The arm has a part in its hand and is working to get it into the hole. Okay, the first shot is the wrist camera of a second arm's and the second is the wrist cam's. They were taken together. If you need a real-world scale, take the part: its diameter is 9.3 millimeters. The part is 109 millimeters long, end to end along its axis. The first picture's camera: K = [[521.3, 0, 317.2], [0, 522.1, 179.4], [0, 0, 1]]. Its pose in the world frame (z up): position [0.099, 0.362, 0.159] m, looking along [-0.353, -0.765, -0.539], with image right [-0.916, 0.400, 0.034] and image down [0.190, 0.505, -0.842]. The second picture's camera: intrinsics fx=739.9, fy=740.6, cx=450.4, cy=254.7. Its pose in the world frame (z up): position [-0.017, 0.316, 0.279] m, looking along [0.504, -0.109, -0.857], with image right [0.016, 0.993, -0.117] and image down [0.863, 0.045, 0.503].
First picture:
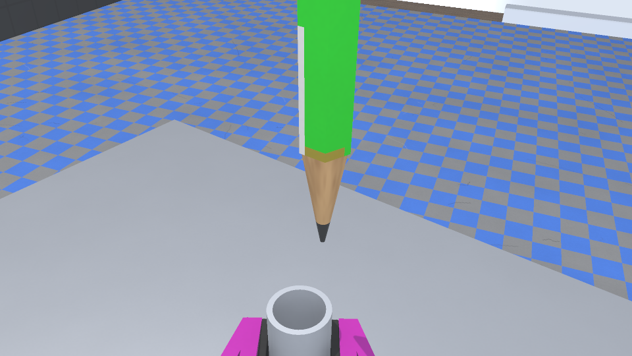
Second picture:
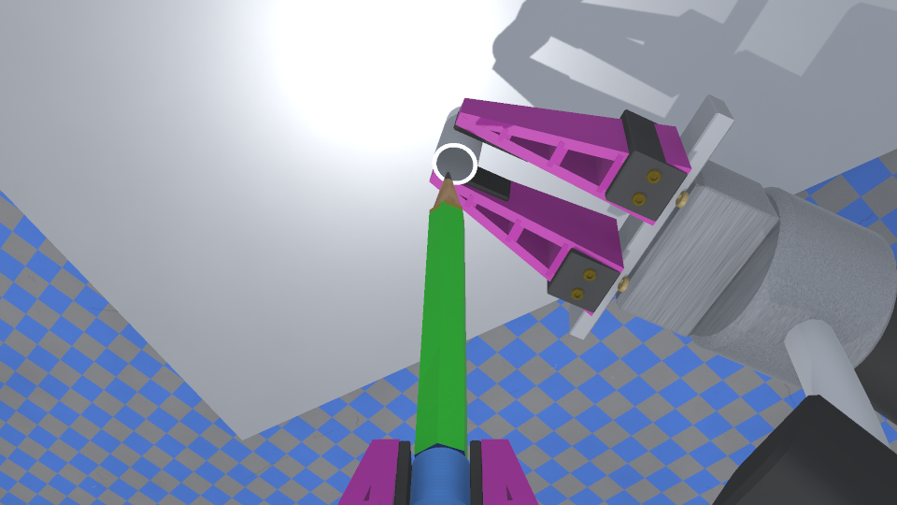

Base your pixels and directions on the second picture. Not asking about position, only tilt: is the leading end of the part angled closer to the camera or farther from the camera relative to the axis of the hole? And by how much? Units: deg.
1° closer

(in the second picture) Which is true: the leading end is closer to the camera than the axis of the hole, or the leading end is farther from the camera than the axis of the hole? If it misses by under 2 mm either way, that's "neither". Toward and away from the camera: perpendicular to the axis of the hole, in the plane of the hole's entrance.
Closer

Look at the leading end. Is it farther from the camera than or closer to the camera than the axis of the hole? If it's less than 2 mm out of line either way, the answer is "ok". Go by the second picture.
Closer

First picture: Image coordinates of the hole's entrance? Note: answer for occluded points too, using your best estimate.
x=299, y=308

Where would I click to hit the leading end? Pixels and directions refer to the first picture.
x=322, y=240

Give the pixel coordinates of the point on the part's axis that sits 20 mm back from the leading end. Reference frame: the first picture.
x=324, y=155

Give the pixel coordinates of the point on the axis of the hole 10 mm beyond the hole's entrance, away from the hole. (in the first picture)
x=298, y=271

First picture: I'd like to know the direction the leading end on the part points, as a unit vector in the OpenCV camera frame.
[-0.01, 0.77, 0.64]

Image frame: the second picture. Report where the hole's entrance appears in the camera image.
x=454, y=164

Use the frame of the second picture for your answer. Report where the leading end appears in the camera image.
x=448, y=173

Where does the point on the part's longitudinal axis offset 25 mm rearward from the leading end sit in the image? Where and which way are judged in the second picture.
x=446, y=222

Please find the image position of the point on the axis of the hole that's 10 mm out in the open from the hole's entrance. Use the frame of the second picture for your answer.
x=450, y=179

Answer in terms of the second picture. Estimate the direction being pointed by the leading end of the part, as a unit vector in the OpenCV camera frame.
[0.01, -0.56, 0.83]

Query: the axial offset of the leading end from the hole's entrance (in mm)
16

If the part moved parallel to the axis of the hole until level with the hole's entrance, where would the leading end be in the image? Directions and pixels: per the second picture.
x=455, y=149

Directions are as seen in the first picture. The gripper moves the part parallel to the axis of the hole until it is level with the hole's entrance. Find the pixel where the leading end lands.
x=321, y=302
